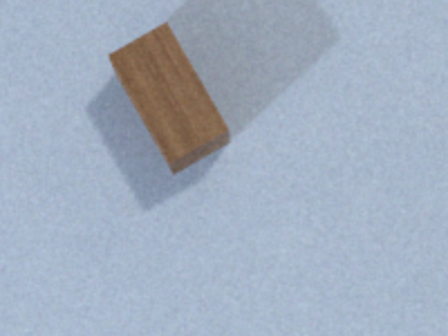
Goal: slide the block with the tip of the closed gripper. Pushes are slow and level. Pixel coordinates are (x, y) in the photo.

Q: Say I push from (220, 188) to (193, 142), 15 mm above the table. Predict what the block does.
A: It slides along with almost no turn.
